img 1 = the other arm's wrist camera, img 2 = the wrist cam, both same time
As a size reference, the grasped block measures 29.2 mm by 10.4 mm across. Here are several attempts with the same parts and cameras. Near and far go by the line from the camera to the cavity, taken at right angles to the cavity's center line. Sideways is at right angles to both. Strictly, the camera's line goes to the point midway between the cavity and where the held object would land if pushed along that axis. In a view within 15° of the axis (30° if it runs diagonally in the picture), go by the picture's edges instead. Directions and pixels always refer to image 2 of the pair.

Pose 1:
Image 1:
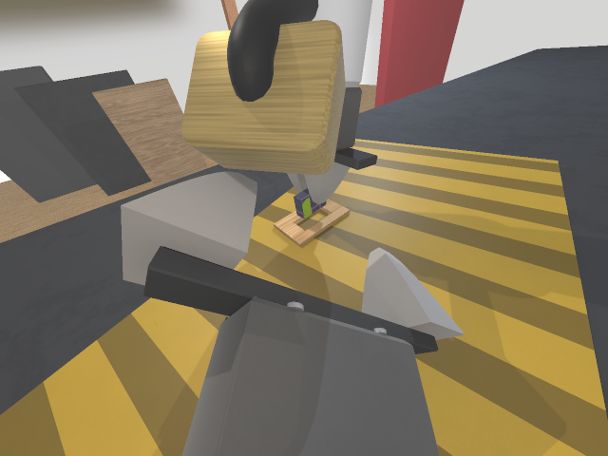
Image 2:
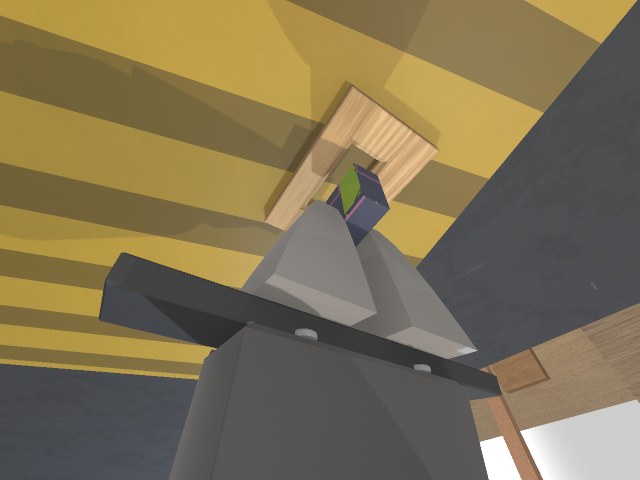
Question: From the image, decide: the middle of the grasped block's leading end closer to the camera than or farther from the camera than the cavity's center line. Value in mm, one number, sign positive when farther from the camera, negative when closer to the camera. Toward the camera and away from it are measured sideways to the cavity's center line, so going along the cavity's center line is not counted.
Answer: -1
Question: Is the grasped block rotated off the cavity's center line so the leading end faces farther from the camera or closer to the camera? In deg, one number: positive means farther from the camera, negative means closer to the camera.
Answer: 0
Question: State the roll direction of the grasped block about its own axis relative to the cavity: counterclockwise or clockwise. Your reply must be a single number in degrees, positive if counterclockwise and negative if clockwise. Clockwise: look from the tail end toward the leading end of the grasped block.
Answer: +3
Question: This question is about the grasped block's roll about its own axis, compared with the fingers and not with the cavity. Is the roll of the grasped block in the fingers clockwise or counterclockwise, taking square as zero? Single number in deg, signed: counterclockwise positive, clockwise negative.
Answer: +4
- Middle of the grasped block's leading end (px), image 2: (342, 199)
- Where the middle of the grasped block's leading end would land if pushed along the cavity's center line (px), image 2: (340, 184)
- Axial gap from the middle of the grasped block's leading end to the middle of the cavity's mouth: 11 mm

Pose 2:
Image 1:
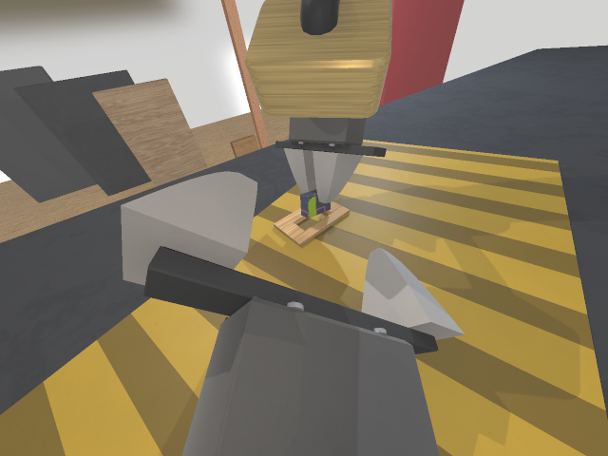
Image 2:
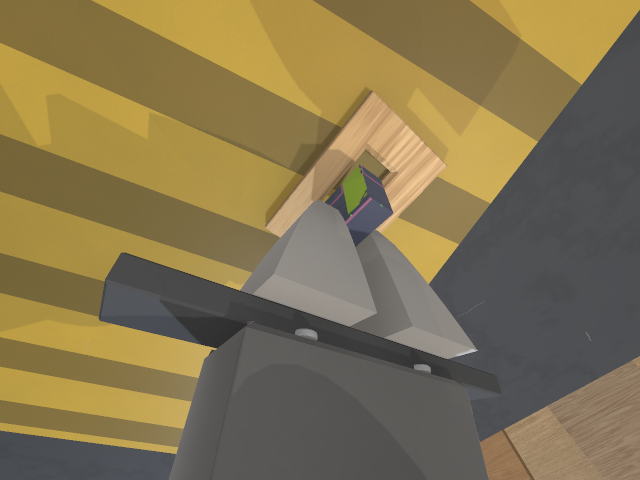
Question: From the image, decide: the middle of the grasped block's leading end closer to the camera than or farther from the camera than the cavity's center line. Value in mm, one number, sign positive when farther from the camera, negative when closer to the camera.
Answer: -2
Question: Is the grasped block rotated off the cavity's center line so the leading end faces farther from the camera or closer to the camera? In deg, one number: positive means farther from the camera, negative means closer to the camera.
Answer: -12
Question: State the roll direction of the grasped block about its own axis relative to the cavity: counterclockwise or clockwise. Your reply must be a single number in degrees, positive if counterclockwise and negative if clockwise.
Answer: +3
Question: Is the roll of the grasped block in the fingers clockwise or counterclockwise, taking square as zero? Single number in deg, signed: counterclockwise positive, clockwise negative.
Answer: -3
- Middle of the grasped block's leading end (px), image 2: (343, 199)
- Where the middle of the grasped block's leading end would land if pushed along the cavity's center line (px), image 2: (341, 193)
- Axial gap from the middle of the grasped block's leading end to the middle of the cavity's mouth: 7 mm

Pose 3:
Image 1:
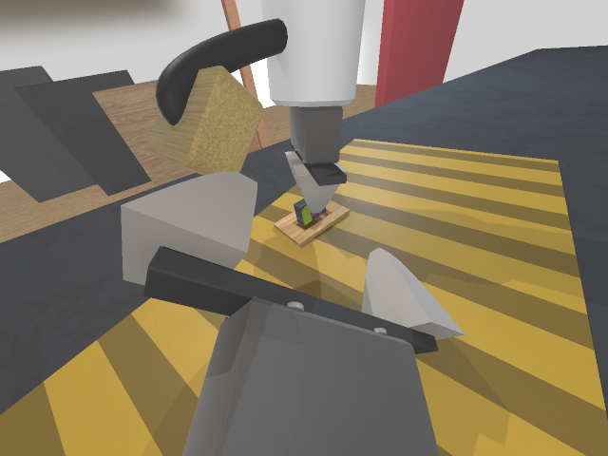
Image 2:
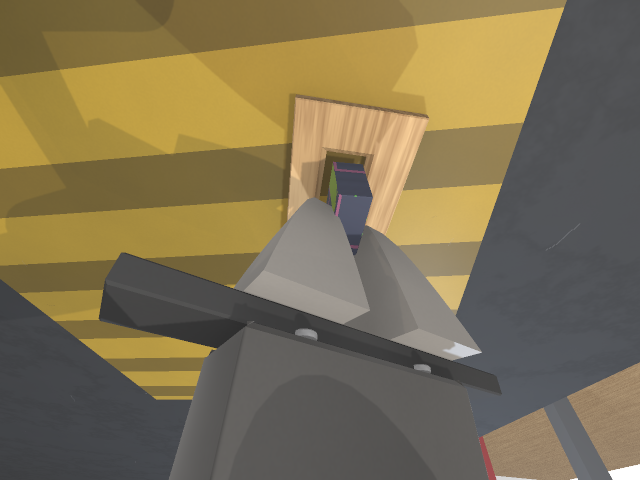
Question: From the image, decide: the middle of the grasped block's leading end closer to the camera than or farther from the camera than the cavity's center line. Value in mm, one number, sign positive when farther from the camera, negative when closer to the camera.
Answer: 0
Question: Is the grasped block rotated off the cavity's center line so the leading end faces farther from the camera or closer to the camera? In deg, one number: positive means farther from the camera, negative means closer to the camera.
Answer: -1
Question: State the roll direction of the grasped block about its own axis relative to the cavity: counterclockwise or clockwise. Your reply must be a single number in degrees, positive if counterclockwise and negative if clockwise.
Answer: +1
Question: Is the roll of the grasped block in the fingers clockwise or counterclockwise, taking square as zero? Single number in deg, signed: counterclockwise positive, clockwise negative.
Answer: +27
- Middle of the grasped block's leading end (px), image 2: (340, 198)
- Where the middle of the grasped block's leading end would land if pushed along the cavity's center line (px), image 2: (340, 197)
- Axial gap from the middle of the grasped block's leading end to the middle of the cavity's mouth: 1 mm

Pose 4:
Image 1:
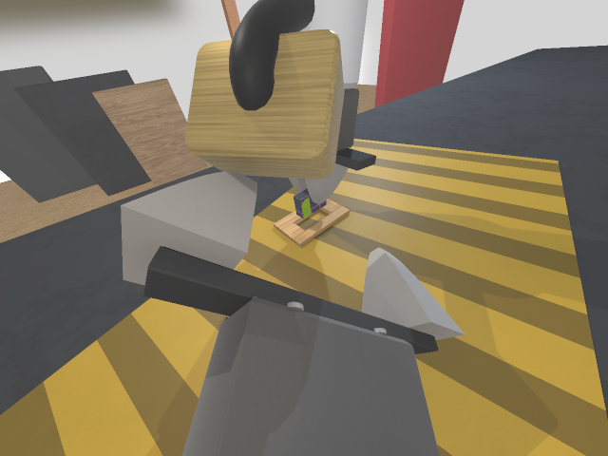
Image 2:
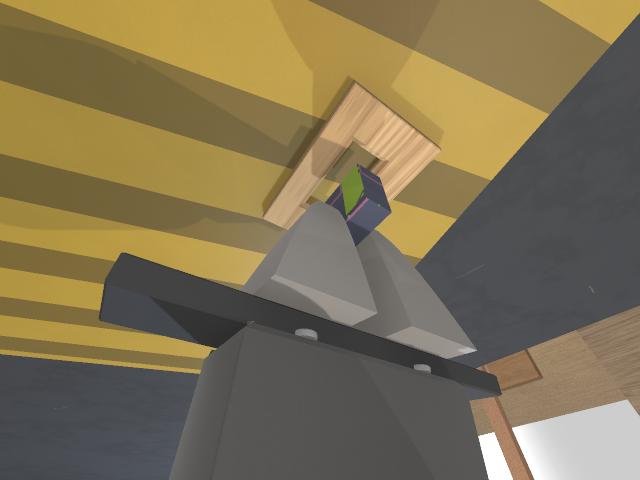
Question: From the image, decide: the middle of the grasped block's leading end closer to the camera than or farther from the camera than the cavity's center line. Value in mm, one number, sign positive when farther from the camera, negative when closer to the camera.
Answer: 0
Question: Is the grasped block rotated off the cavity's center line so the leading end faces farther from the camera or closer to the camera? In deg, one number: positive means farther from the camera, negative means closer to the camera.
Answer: 0
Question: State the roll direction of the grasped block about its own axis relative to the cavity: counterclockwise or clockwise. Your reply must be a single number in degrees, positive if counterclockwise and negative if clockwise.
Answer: 0
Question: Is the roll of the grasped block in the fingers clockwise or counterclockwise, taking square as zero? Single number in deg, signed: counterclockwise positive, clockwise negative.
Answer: 0
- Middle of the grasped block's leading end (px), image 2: (343, 199)
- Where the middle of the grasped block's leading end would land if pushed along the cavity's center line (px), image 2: (341, 184)
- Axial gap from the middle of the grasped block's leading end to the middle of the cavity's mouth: 10 mm

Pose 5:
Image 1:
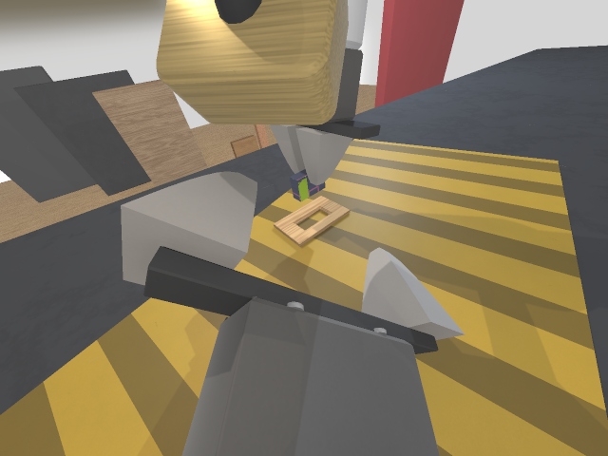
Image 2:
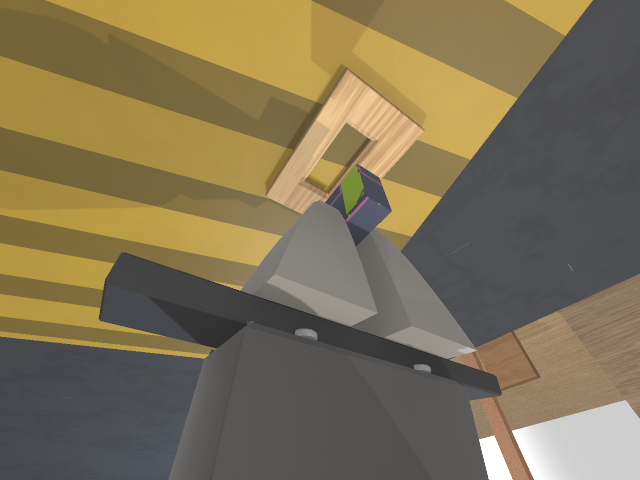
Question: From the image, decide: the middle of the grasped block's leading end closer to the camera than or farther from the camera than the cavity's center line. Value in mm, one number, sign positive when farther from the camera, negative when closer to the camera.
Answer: 0
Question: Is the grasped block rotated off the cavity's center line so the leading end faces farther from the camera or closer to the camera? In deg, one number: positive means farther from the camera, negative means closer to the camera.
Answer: 0
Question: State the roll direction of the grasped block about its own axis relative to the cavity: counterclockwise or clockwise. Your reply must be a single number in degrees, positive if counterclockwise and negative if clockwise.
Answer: 0
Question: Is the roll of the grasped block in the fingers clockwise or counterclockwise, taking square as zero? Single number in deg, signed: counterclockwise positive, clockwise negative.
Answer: 0
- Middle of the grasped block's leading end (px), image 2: (343, 199)
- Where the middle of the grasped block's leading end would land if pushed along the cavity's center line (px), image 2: (336, 163)
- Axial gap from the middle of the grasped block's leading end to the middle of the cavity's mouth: 28 mm

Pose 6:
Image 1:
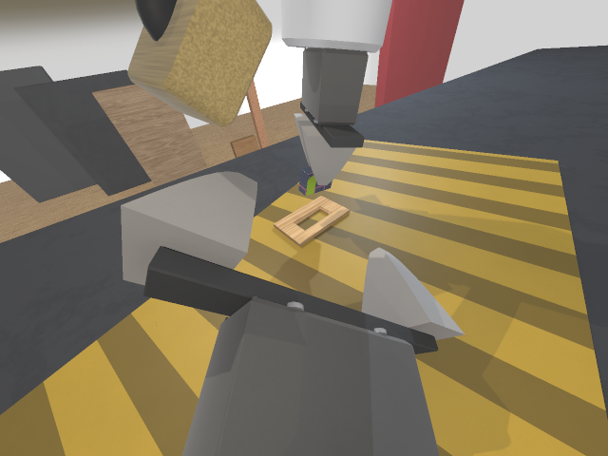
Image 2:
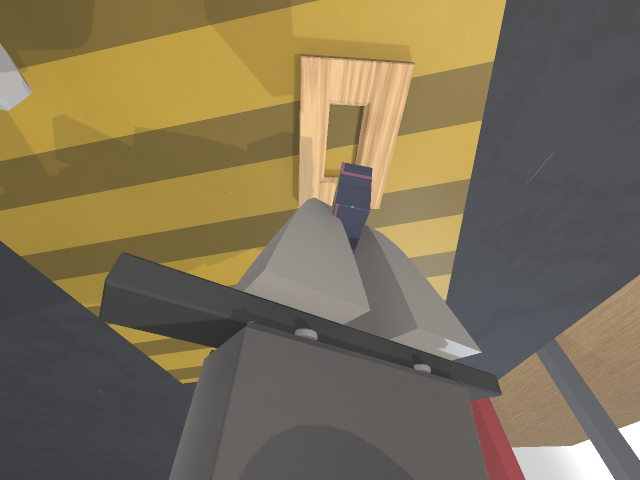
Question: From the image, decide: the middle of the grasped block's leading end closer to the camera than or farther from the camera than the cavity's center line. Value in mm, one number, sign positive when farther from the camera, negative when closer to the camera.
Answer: +6
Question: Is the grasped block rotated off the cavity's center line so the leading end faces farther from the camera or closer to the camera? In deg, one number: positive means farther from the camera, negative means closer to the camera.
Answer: -6
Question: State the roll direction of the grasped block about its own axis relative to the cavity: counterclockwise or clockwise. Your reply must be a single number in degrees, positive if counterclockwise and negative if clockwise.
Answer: -4
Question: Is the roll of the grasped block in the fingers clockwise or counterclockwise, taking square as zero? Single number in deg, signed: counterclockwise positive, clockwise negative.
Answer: +27
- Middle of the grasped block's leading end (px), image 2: (348, 196)
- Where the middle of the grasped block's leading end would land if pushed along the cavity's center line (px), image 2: (340, 159)
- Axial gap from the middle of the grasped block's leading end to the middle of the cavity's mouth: 29 mm
